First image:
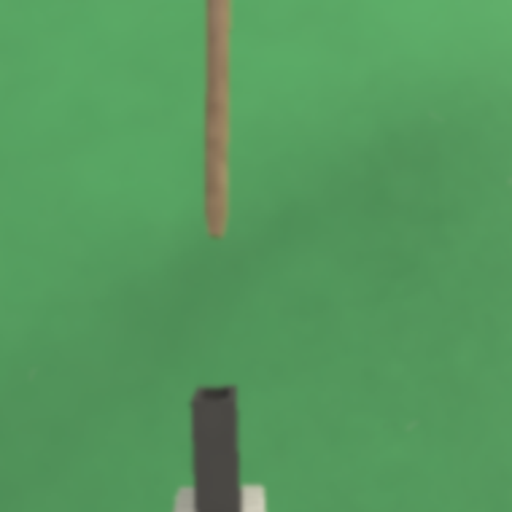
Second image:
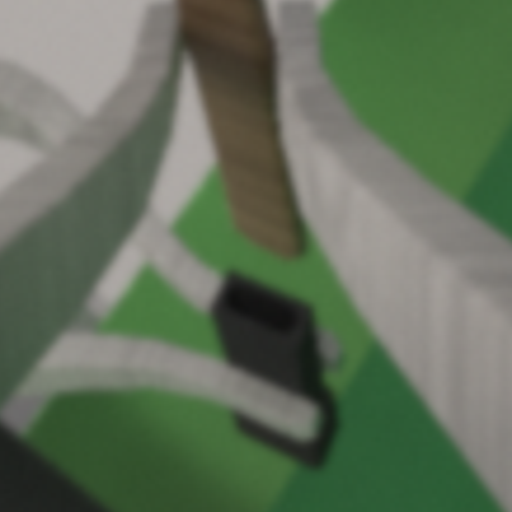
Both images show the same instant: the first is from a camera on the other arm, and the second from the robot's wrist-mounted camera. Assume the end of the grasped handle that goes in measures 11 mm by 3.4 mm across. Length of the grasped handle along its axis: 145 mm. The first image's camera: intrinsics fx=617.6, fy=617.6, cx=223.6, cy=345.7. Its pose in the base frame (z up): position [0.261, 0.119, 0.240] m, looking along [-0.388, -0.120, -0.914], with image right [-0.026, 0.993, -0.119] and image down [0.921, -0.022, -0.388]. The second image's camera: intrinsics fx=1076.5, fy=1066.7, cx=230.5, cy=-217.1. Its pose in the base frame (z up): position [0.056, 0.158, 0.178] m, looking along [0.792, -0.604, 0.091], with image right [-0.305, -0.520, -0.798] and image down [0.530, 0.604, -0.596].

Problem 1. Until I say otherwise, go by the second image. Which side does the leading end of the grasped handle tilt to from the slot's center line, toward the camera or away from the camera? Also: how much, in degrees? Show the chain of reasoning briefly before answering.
Leading end at (273, 245)
50 mm back along its center line: (229, 44)
If it were straight, that would be at (230, 24)
The difference has a component of 18.8 px toward the camera
At about 7.86 px/mm, that's 18.8 / 7.86 = 2.4 mm
Its rear end leans asin(2.4 / 50) = 3° that way, so its leading end points away from the camera
=> 3° away
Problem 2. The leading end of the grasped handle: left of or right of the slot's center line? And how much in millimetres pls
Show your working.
Leading end at (273, 245), slot at (261, 308)
Gap along the axis ≈ 26.5 mm
Pushed straight in, it lands at (289, 327)
Its miss has a component of 23.4 px right
Scale that way ≈ 6.57 px/mm
Offset = 23.4 / 6.57 = 3.6 mm
=> 3.6 mm right
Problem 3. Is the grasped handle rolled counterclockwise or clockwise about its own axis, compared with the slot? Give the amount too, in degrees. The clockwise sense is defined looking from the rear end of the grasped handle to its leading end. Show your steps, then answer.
Across its leading end, its midline runs from (251, 235) to (295, 256)
Matched to the slot, that would run from (251, 236) to (295, 255)
So it's rolled about 2° clockwise
=> 2° clockwise
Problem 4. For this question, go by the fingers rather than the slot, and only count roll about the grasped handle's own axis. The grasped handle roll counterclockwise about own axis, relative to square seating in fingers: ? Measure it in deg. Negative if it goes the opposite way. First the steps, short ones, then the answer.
Across its leading end, its midline runs from (251, 235) to (295, 256)
Square in the fingers, that would run from (249, 246) to (297, 244)
So it's rolled about 28° clockwise
=> -28
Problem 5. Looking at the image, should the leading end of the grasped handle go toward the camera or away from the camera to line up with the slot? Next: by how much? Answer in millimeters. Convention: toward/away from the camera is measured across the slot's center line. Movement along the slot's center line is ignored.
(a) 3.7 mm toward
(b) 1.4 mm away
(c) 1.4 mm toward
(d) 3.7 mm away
d
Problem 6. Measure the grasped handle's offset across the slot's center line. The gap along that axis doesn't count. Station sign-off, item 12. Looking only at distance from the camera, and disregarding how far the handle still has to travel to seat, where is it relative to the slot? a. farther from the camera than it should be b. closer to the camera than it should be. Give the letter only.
b
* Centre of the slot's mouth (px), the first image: (215, 393)
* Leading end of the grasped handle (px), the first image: (216, 236)
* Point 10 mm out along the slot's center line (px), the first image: (213, 334)
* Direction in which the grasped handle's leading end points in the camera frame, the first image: [-0.01, 1.00, 0.08]
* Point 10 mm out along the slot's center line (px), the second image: (254, 279)
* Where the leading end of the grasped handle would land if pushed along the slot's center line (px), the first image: (221, 388)
